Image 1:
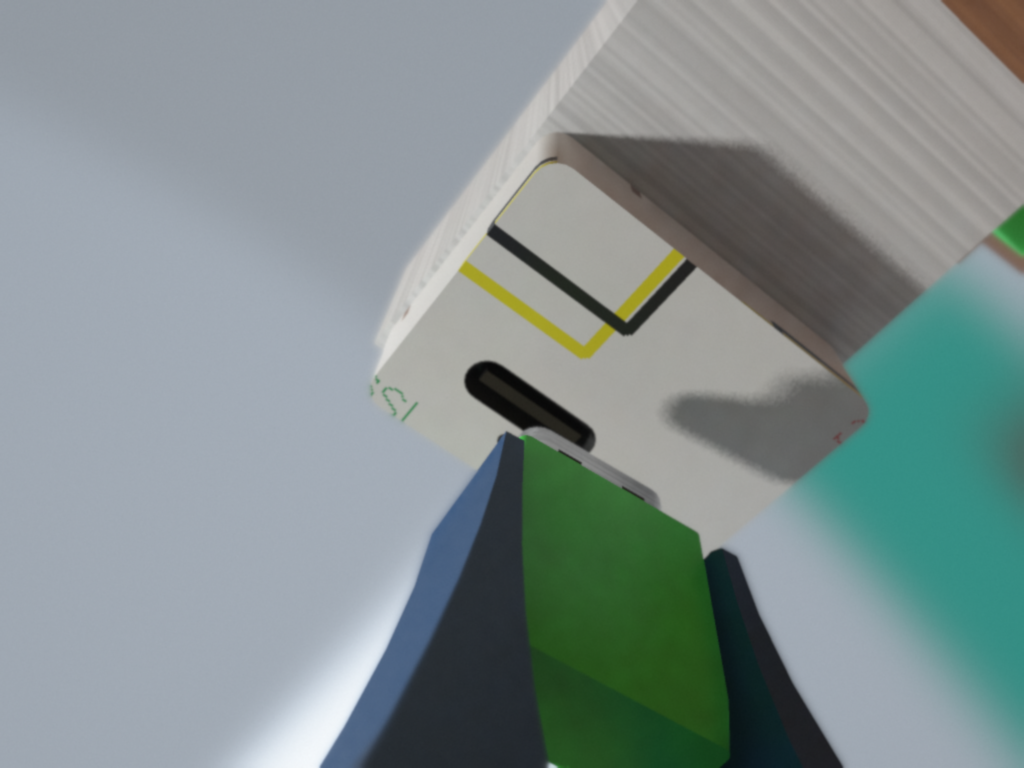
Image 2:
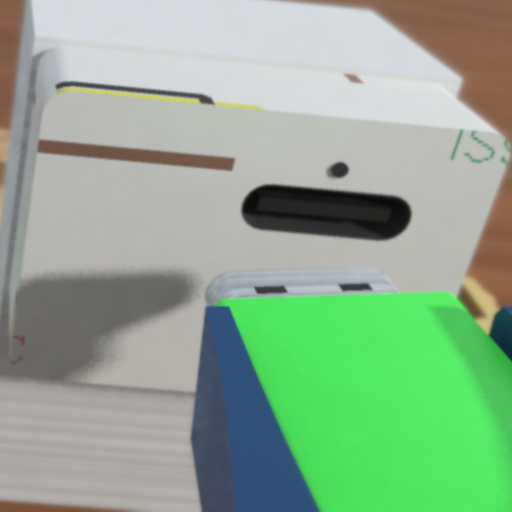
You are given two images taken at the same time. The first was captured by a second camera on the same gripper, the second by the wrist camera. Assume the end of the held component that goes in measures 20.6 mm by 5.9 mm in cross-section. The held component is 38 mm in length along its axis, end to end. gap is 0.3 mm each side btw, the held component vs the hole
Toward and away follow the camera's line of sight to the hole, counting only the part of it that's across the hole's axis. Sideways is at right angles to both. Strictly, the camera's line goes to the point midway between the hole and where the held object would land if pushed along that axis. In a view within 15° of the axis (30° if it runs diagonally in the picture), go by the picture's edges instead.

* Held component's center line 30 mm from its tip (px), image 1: [585, 654]
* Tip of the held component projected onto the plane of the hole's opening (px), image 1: [585, 422]
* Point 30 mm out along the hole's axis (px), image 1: [523, 557]

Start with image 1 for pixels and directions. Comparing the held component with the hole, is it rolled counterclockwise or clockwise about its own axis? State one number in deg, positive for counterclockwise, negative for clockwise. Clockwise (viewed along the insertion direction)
6

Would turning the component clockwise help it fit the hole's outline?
Yes.
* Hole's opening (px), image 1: [530, 411]
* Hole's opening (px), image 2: [326, 212]

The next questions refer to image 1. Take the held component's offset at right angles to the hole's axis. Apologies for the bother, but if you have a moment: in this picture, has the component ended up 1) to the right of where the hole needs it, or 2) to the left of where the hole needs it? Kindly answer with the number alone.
1
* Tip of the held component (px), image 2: [295, 289]
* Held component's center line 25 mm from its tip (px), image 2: [402, 465]

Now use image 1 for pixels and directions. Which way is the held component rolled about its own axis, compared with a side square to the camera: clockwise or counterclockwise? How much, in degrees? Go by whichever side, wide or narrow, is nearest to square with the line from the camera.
Clockwise, 33°
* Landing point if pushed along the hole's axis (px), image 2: [265, 230]

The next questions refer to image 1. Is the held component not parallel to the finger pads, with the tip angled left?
No

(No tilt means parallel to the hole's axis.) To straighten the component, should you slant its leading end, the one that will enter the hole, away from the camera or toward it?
toward

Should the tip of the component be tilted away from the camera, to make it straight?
No
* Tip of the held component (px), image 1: [588, 475]

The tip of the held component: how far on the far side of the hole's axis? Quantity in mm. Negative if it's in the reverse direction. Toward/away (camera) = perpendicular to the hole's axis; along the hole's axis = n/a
2

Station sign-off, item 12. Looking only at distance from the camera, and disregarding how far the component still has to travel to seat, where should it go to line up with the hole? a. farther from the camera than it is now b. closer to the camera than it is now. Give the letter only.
b
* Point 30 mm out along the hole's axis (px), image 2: [438, 380]

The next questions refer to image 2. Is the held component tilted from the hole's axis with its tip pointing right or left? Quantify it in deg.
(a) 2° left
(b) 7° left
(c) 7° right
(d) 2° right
a

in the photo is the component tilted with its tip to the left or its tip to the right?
left
